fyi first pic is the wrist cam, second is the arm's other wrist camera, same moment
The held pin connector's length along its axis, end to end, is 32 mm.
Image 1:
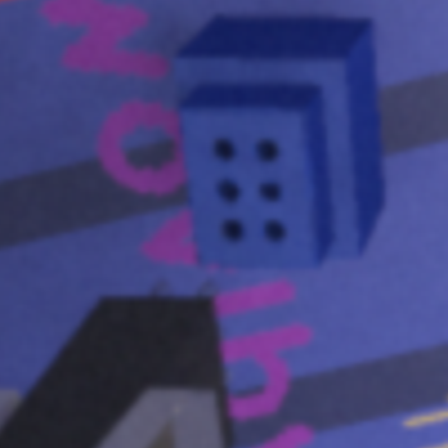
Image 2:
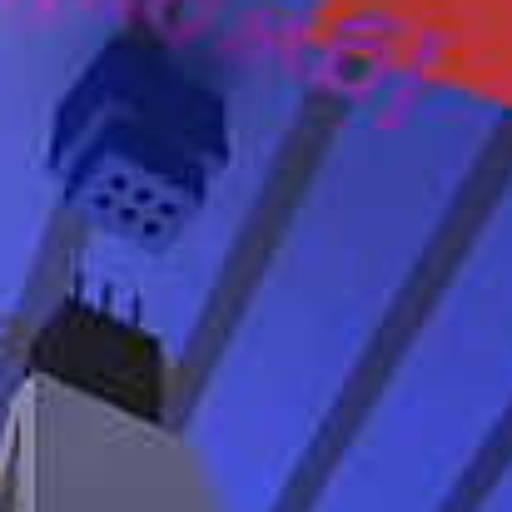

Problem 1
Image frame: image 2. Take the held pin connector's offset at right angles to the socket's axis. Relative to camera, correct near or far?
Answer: Far
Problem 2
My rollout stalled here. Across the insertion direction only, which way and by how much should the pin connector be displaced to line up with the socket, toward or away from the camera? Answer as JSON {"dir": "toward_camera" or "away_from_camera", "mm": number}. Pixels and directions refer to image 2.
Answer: {"dir": "away_from_camera", "mm": 2}
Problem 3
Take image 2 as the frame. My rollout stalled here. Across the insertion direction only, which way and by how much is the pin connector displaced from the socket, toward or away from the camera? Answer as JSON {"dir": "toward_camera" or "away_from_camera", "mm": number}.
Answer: {"dir": "toward_camera", "mm": 2}
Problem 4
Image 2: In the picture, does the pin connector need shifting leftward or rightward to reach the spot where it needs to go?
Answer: It needs shifting rightward.
